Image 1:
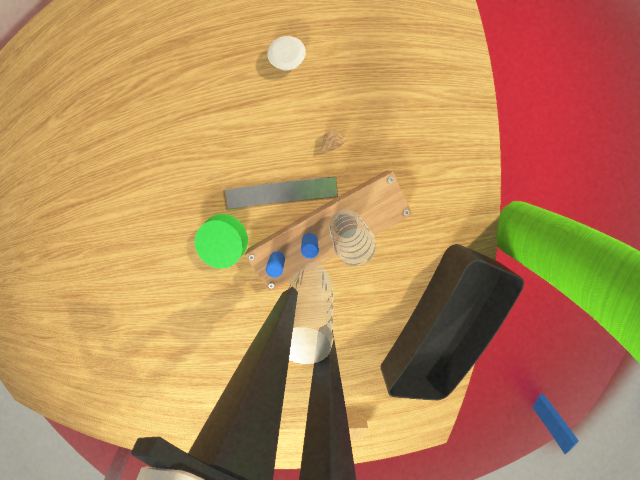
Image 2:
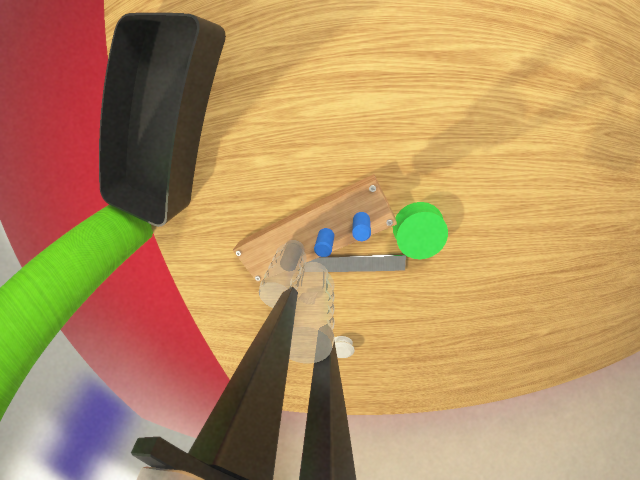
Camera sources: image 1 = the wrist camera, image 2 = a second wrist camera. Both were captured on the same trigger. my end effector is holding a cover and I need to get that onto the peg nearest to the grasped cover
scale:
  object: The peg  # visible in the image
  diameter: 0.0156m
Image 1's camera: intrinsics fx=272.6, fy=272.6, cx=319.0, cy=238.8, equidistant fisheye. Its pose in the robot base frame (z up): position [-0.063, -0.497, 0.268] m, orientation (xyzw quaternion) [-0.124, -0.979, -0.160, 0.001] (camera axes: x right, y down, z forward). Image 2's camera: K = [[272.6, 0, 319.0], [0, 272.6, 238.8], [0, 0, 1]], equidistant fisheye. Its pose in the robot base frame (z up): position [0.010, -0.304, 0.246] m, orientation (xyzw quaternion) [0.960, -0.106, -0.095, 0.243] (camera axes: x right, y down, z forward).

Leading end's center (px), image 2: (313, 274)
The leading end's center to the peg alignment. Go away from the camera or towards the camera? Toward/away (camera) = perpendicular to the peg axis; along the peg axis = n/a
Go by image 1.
Towards
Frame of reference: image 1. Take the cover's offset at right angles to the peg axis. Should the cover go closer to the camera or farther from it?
Closer
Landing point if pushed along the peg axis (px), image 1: (312, 255)
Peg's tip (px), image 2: (322, 250)
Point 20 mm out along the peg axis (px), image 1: (310, 259)
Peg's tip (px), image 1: (309, 250)
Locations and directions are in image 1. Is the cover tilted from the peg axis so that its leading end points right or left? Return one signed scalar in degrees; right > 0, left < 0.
+5
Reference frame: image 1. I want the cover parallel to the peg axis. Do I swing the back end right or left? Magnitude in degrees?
Right, 5°
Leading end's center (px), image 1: (312, 275)
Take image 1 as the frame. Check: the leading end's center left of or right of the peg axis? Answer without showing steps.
Right
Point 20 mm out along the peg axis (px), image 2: (319, 263)
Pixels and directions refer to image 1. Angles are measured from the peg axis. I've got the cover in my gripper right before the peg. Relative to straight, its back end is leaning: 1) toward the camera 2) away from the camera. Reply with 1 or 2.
2
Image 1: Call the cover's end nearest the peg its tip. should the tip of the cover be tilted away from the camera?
yes
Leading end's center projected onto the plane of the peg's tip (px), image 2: (320, 246)
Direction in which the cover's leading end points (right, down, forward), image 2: [0.05, -0.40, 0.91]
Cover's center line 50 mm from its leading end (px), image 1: (307, 319)
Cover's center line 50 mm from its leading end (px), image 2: (308, 319)
